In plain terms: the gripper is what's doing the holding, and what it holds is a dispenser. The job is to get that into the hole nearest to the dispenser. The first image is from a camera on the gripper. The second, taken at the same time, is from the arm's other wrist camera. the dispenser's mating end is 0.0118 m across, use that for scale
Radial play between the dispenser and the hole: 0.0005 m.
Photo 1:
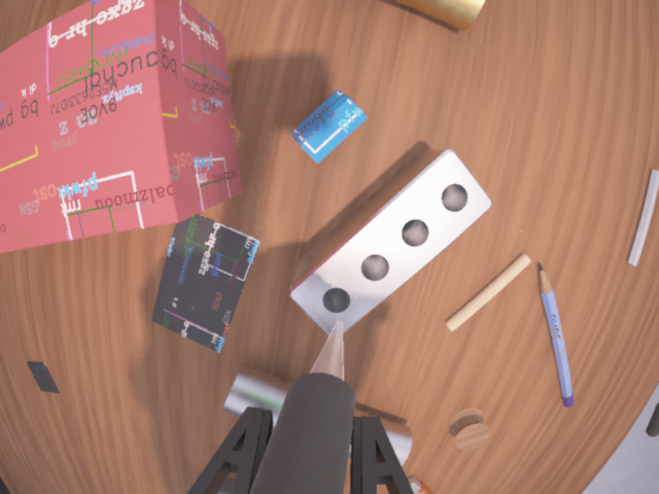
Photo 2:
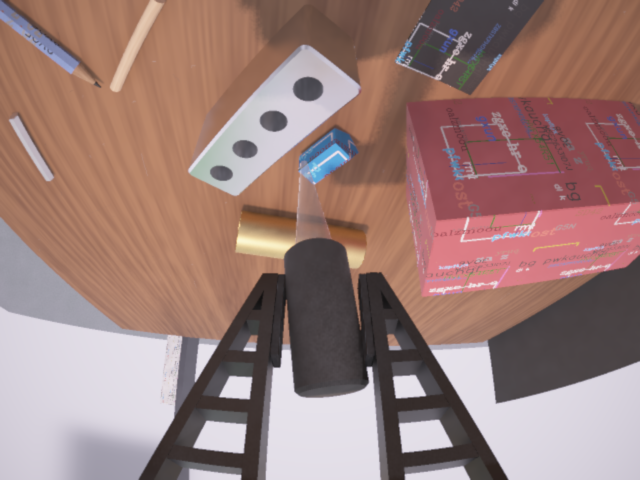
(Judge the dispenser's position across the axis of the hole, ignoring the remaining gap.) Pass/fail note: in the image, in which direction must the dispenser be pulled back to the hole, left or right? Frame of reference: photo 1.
Left
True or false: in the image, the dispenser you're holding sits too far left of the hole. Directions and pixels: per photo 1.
False
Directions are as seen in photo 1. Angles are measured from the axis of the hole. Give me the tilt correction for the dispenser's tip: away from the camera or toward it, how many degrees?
Away from the camera, 4°
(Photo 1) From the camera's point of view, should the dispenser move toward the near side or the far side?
Toward the far side.
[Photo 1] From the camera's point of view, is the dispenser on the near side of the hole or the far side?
The near side.
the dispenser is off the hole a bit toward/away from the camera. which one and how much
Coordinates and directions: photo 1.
toward, 7.2 mm
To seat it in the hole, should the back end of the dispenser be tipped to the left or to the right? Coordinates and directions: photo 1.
right
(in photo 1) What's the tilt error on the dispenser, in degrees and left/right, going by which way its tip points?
6° right
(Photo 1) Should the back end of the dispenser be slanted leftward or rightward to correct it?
It should be slanted rightward.
